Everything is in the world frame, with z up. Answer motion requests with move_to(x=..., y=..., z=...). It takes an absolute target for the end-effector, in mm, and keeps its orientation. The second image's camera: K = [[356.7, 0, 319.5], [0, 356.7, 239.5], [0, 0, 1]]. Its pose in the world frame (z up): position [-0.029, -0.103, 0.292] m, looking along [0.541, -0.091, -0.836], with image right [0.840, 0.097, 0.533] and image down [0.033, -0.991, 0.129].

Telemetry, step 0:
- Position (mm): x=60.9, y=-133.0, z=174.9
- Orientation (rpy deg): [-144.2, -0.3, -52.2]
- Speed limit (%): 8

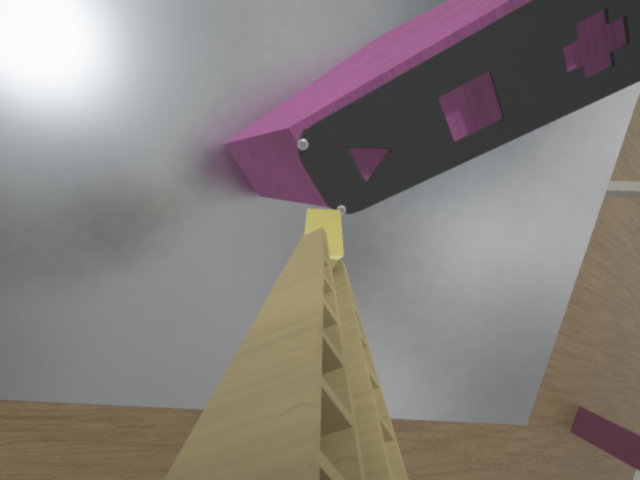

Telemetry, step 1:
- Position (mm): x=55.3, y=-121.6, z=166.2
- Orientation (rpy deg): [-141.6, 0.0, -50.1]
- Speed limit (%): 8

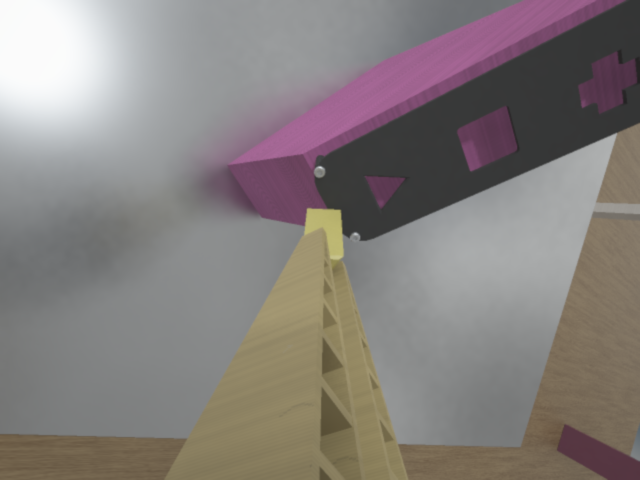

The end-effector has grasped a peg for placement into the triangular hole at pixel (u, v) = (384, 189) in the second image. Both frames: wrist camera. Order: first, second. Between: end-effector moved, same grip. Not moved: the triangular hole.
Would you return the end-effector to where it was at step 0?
move_to(x=60.9, y=-133.0, z=174.9)
